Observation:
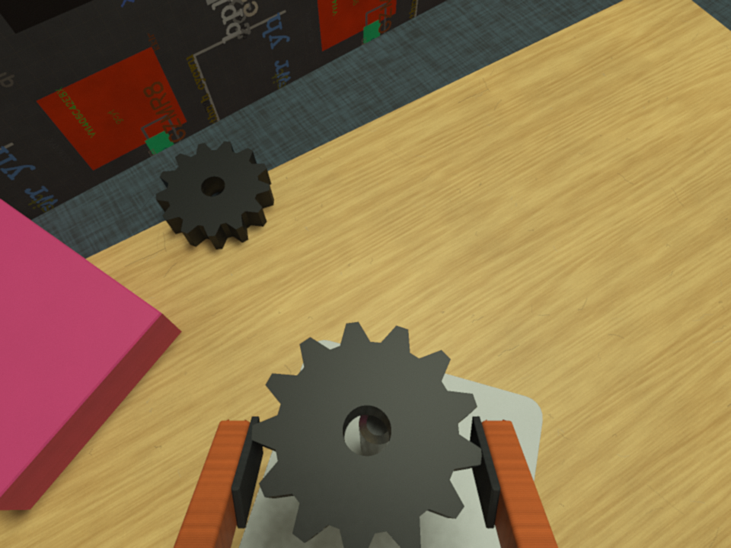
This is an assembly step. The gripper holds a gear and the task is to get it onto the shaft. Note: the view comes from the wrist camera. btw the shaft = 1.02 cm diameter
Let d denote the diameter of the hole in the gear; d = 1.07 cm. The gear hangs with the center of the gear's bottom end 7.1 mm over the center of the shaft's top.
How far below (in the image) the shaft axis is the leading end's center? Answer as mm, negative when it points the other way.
4
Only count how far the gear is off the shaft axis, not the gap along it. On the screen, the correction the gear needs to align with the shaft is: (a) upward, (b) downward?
(a) upward
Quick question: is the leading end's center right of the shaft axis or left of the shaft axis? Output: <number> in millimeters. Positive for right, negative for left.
-3
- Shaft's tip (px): (378, 422)
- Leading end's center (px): (366, 437)
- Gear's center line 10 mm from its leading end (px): (367, 431)
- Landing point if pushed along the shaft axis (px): (366, 440)
